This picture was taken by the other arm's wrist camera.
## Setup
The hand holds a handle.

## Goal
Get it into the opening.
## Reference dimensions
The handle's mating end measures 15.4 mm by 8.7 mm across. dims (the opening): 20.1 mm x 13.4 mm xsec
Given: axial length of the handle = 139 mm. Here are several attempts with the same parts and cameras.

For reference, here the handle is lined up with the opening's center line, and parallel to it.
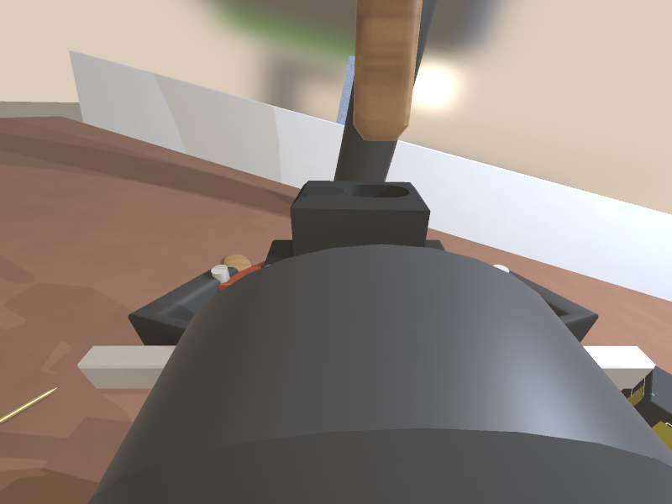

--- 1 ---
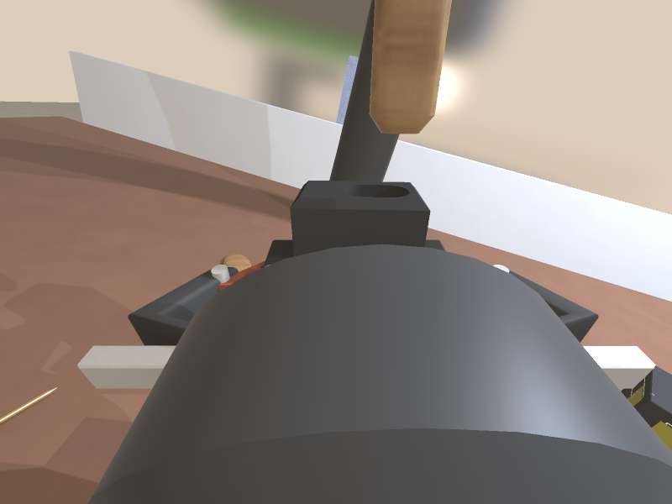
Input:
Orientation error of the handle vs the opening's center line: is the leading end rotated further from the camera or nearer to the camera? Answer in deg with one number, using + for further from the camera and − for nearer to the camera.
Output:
0

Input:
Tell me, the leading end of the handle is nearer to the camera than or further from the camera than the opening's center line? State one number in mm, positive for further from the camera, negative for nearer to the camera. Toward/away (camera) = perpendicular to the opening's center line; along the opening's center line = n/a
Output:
-10

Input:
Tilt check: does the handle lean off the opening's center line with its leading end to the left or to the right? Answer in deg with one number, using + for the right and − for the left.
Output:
0

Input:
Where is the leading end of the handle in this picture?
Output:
(399, 132)

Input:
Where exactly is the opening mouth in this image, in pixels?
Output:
(376, 190)

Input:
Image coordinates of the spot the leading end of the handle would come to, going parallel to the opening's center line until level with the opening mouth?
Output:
(393, 202)

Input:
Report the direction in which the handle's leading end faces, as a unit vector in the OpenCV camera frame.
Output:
[0.00, 0.88, 0.48]

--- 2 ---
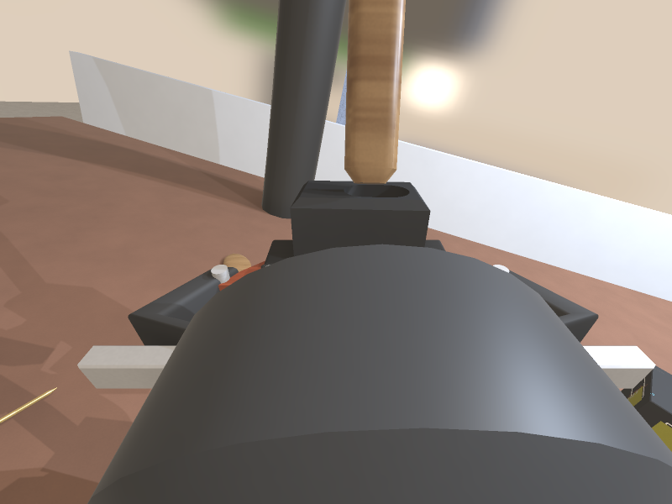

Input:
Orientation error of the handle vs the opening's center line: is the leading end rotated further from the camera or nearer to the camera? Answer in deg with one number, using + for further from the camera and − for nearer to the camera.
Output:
-20

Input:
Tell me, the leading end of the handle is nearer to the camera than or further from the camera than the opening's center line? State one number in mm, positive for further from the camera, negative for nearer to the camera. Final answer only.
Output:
-3

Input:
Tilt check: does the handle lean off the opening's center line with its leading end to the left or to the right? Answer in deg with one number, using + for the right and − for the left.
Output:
+1

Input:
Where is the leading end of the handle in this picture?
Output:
(369, 183)

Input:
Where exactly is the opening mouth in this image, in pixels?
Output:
(376, 190)

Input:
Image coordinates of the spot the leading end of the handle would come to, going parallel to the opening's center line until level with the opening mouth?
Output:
(369, 192)

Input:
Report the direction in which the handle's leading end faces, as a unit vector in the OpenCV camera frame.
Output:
[-0.02, 0.99, 0.15]

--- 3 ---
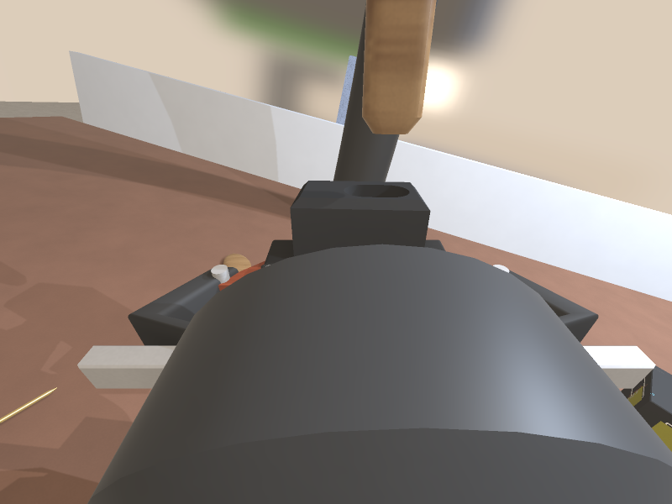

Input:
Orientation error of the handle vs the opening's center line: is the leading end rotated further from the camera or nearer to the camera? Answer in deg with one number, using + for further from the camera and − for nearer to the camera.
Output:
-1

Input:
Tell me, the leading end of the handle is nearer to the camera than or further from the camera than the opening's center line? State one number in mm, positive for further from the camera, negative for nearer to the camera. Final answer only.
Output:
-4

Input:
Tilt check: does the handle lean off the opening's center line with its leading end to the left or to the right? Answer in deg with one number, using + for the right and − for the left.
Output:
0

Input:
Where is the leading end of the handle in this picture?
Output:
(390, 133)

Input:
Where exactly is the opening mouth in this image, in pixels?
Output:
(376, 190)

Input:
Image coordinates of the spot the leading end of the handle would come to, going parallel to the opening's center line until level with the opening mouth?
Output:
(385, 195)

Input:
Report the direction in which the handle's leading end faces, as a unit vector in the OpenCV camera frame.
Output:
[0.00, 0.89, 0.46]

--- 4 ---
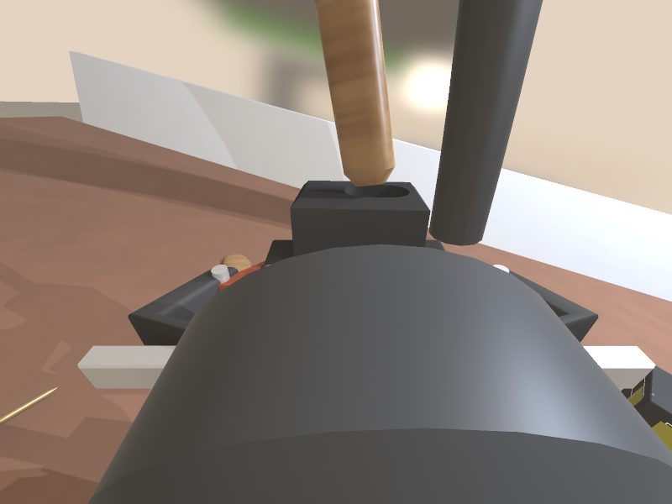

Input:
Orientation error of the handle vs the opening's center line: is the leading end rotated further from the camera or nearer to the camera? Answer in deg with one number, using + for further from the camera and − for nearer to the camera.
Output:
-5

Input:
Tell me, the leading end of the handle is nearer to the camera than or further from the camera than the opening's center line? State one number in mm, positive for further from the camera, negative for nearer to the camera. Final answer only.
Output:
-3

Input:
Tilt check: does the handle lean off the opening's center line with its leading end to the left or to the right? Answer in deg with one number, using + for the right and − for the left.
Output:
+11

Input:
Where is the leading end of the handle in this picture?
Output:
(370, 183)

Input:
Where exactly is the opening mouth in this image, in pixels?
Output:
(376, 190)

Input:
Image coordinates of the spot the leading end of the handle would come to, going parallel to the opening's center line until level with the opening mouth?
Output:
(370, 193)

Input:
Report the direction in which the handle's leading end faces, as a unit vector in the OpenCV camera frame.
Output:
[0.18, 0.91, 0.38]
